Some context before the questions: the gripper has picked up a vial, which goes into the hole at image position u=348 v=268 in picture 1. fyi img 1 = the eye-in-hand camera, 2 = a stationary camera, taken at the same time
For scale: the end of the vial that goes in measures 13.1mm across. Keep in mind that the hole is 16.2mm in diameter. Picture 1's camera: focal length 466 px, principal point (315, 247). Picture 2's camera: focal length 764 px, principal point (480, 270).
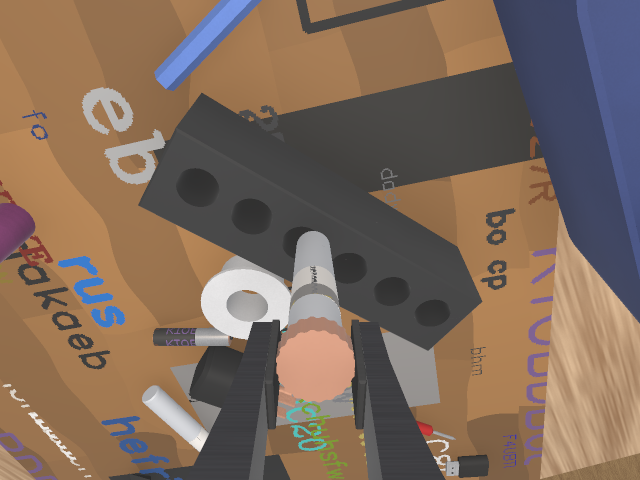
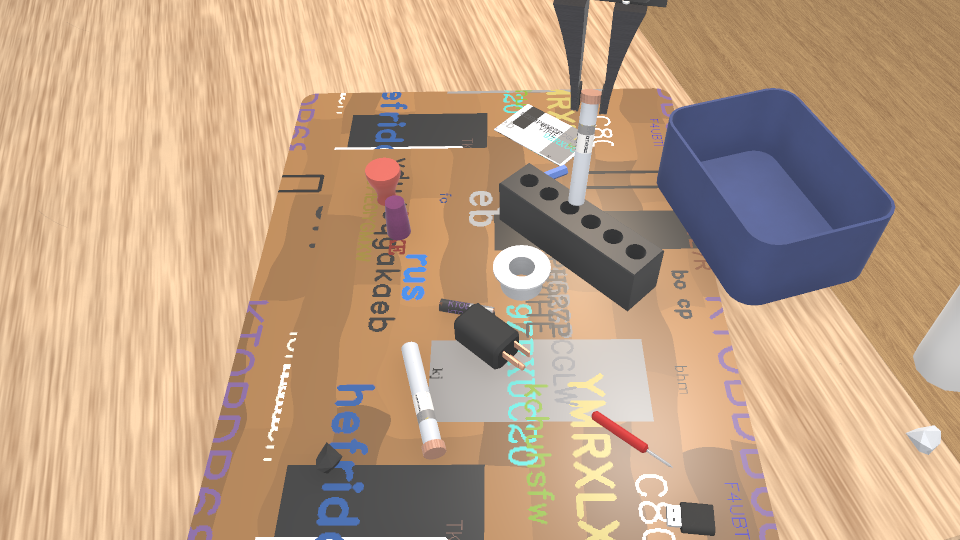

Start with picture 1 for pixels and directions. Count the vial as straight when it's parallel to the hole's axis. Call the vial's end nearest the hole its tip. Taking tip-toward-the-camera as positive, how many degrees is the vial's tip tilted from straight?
-18 degrees
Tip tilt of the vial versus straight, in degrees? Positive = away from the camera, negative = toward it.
+18°
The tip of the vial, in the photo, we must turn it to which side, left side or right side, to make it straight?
right
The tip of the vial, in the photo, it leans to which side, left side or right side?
left
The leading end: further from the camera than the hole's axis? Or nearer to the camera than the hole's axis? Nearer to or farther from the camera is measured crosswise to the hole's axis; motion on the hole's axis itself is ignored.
Nearer
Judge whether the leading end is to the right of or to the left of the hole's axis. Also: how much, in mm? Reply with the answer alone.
14.0 mm left
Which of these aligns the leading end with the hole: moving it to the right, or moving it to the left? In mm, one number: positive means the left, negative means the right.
-14.0
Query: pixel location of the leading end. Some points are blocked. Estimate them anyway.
(313, 246)
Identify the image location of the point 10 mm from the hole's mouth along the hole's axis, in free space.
(349, 283)
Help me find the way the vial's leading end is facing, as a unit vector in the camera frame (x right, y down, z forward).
[-0.01, -0.26, 0.96]
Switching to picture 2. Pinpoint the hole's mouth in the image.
(590, 221)
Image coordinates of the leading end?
(576, 202)
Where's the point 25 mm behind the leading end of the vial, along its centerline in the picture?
(580, 174)
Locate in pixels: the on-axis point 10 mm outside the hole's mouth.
(592, 213)
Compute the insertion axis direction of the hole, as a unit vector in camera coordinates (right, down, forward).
[0.03, 0.65, 0.76]
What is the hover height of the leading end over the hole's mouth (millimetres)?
4.9
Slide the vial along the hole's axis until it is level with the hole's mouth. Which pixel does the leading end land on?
(575, 206)
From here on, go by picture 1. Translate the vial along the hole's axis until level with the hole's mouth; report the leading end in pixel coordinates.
(313, 239)
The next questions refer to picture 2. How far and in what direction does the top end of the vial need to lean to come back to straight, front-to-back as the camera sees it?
18° toward the camera
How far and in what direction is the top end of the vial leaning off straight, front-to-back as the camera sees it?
18° away from the camera
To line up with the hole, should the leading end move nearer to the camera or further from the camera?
Nearer
